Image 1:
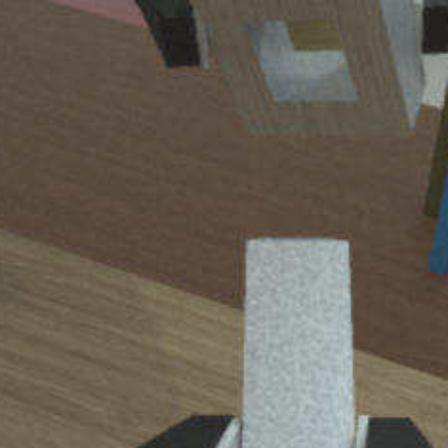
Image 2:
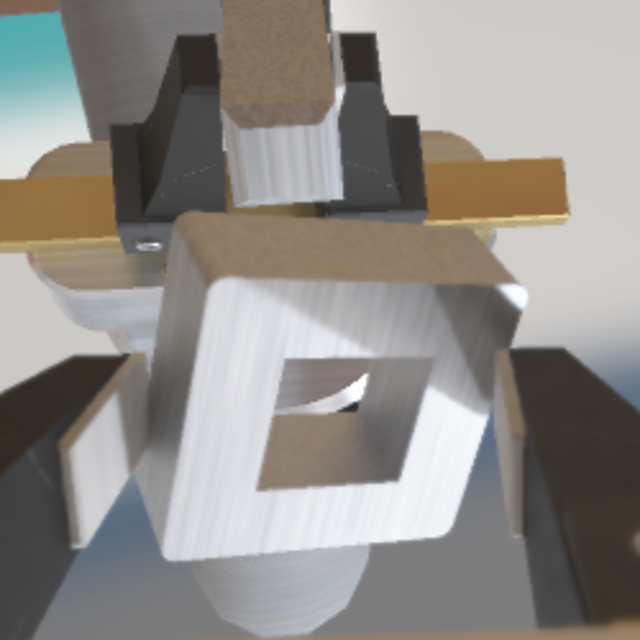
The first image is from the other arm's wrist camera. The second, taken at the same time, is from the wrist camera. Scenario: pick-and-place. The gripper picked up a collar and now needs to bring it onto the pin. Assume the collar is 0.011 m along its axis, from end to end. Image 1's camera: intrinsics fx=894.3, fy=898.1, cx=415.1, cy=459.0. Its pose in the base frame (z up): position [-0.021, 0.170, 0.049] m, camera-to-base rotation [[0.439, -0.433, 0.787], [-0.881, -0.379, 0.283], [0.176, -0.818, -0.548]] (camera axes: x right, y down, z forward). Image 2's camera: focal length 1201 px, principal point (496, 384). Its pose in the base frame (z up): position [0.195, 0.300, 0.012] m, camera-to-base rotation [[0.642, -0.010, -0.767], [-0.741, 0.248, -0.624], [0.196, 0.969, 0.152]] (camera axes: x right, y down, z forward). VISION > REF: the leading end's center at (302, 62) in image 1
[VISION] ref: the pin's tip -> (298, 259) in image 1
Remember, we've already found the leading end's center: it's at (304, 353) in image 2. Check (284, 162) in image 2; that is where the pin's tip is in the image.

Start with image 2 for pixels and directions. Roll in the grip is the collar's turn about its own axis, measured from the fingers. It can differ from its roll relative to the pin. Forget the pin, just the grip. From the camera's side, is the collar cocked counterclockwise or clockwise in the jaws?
clockwise
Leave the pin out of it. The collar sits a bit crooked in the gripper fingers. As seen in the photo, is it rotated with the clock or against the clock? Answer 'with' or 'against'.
with
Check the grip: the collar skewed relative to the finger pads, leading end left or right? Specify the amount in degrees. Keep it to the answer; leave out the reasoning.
left, 23°
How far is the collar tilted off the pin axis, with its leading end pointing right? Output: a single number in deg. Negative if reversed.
-16
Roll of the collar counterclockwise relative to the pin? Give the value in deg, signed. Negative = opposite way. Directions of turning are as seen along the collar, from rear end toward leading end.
-17
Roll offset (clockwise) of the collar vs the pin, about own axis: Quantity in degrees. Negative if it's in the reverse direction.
17
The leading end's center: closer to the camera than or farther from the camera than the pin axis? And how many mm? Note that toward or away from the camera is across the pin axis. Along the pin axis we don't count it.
farther, 2.1 mm
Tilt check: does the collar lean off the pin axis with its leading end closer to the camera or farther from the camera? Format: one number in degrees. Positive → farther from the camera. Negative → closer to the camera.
1
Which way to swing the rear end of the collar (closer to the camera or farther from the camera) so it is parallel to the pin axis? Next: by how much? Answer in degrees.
farther, 1°
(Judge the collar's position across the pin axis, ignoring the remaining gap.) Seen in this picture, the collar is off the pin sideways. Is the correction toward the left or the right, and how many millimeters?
Toward the left, 0.9 mm
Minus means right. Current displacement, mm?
-0.9 mm
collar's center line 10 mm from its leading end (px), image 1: (320, 16)
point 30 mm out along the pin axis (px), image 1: (297, 88)
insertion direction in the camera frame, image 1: [0.06, 0.91, -0.40]
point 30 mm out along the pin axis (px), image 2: (293, 317)
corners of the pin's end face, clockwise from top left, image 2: (240, 129), (320, 124), (326, 194), (249, 199)
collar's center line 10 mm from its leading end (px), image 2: (341, 416)
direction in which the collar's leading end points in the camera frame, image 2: [-0.43, -0.56, 0.71]
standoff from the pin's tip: 32.8 mm
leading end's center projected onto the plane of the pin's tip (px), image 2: (293, 179)
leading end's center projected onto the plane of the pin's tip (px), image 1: (304, 249)
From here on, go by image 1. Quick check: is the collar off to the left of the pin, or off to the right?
It's off to the right.
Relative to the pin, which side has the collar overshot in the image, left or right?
Right
